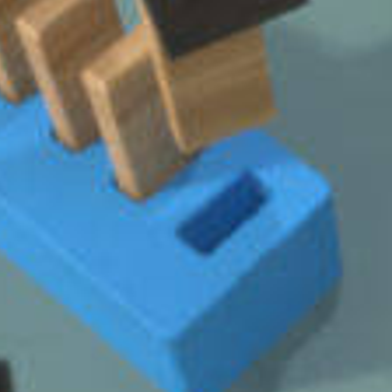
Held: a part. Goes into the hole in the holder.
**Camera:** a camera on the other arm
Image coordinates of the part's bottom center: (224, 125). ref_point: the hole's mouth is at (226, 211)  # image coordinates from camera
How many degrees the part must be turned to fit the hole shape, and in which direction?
24° counterclockwise

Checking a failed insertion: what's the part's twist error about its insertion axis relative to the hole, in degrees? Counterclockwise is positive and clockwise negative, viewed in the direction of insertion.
-24°

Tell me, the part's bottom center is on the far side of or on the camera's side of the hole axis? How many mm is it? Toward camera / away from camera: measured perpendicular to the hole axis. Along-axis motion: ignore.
Far side, 2 mm

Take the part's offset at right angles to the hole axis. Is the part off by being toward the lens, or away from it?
Away from the lens, 2 mm.

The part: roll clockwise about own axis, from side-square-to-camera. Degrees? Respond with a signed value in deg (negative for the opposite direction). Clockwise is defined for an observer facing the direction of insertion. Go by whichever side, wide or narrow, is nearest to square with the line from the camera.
-11

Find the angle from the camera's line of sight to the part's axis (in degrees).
36 degrees

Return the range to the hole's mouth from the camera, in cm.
25.7 cm

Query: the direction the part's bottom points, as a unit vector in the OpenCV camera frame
[0.03, 0.50, 0.86]

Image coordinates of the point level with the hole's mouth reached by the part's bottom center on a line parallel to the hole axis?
(240, 197)
